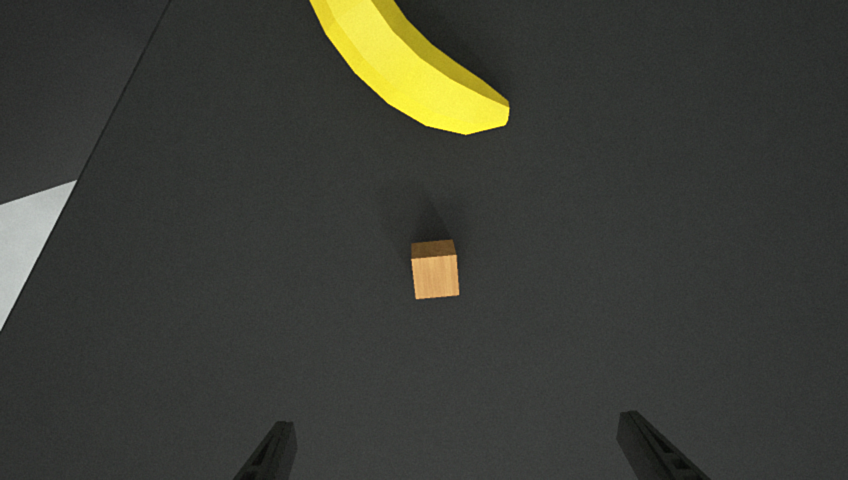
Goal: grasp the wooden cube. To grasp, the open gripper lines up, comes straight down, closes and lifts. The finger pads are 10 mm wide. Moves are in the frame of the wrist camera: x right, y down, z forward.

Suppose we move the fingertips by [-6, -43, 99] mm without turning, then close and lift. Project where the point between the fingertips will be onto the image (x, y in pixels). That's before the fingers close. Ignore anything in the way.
[431, 260]

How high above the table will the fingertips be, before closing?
11 mm

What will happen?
It's held firmly, and lifts cleanly.
